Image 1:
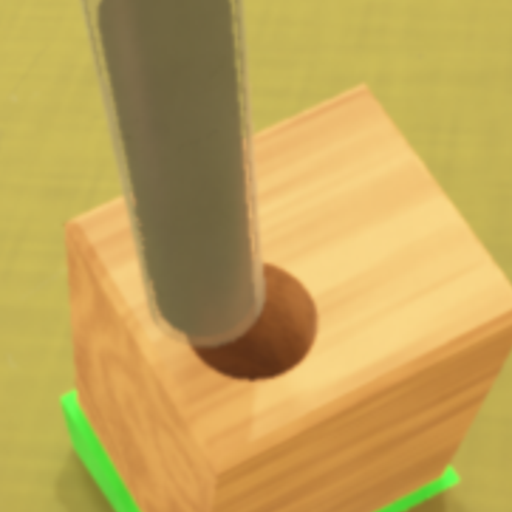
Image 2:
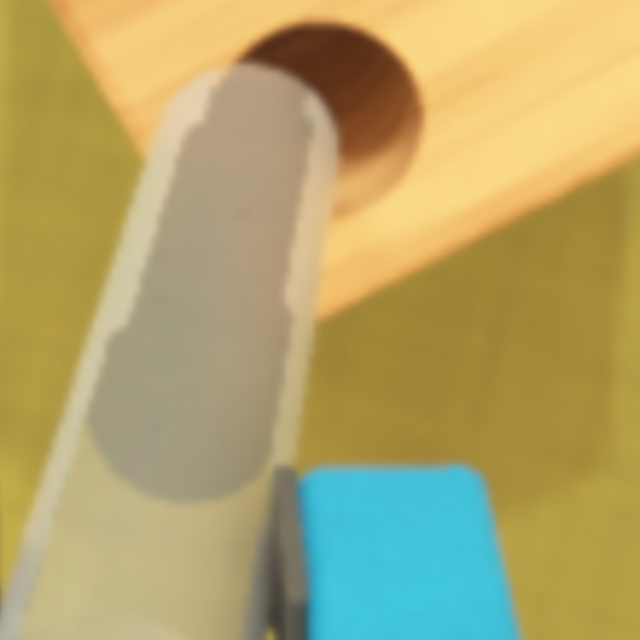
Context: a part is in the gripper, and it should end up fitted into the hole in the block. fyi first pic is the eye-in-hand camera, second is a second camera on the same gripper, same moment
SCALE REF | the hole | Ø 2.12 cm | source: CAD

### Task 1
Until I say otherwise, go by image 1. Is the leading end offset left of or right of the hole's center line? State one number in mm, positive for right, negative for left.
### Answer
-7.3
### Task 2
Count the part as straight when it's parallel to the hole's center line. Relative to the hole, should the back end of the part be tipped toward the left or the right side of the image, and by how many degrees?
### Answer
Toward the right side, 7 degrees
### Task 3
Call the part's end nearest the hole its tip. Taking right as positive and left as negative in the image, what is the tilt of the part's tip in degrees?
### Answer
7°
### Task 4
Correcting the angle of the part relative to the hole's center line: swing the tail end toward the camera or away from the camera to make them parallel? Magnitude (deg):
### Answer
Toward, 1°
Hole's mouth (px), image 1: (250, 319)
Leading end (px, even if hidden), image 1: (205, 298)
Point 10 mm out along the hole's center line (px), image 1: (255, 289)
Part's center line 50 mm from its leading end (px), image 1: (175, 90)
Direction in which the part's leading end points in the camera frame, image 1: [0.12, 0.41, 0.91]
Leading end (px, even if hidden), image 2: (247, 150)
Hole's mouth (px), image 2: (318, 122)
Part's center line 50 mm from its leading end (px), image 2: (201, 346)
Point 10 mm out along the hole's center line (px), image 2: (325, 158)
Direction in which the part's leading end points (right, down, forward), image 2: [0.06, -0.41, 0.91]
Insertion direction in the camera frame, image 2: [-0.06, -0.44, 0.90]
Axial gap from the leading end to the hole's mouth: 7.4 mm
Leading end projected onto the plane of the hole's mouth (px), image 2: (243, 124)
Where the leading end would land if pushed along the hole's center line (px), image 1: (203, 320)
